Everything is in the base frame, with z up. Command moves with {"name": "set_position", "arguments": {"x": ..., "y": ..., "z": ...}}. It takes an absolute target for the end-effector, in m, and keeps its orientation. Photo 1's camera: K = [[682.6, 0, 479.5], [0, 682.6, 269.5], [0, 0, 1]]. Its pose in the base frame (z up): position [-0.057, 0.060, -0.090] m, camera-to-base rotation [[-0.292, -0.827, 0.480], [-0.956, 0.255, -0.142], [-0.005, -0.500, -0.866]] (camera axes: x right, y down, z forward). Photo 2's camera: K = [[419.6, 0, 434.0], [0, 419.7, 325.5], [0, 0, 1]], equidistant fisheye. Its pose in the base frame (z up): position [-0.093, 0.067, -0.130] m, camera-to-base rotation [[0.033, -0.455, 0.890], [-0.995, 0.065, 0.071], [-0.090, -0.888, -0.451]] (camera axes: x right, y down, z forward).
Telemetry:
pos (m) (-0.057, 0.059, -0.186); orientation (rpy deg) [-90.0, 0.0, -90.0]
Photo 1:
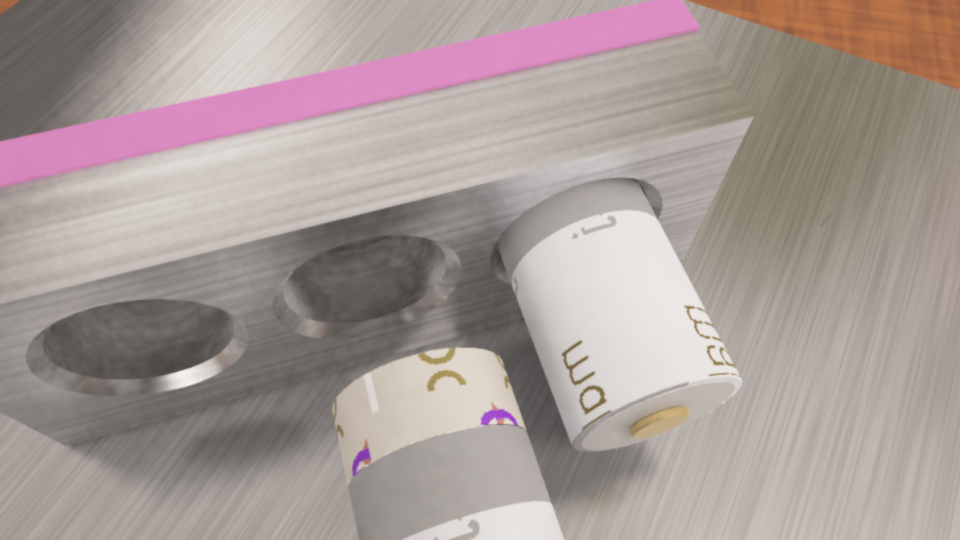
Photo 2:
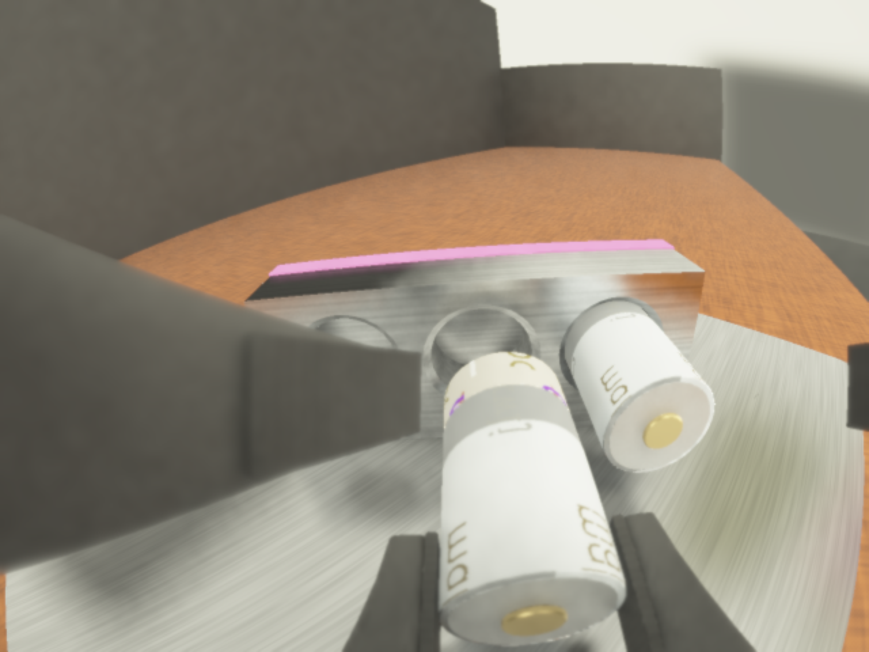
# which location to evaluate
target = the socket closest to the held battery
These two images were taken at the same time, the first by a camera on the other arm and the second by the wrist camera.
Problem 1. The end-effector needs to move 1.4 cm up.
{"name": "set_position", "arguments": {"x": -0.057, "y": 0.059, "z": -0.172}}
